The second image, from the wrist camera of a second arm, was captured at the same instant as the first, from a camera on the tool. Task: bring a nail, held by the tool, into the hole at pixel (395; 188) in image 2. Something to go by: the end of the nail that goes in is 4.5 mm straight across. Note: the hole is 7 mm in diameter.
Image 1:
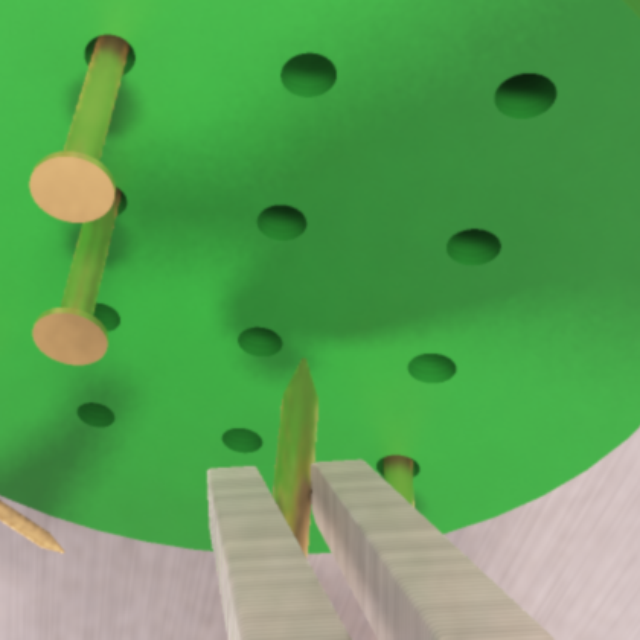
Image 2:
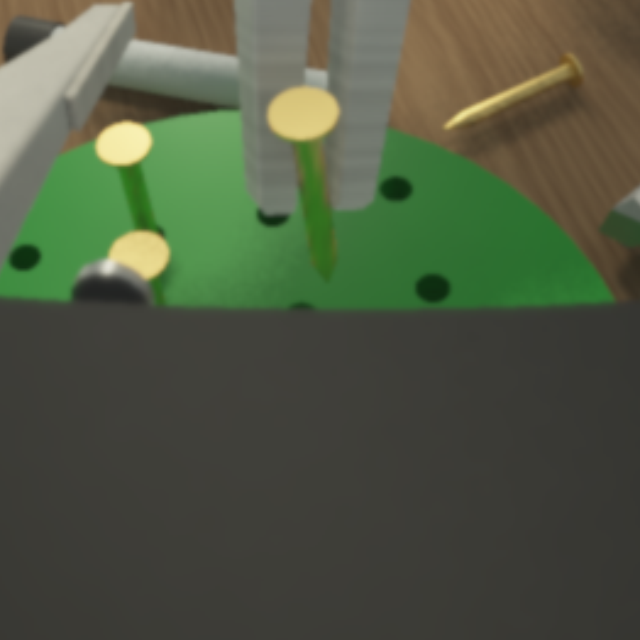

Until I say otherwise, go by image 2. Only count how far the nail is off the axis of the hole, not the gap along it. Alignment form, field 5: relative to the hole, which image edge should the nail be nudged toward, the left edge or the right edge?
Right edge
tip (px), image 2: (327,281)
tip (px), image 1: (304,359)
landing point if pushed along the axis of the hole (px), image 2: (332,340)
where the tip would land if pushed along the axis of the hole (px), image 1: (307,259)
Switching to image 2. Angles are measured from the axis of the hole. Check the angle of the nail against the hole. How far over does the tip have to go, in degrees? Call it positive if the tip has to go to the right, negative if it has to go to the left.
-2°
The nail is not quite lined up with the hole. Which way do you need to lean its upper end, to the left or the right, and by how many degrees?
To the right, 2°
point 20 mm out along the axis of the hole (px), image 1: (547,199)
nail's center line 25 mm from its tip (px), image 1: (290,517)
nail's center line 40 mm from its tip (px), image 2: (305,127)
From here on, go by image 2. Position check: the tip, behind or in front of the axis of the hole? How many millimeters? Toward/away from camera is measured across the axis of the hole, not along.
in front, 36.5 mm
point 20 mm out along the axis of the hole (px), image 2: (396,123)
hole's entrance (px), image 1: (525,96)
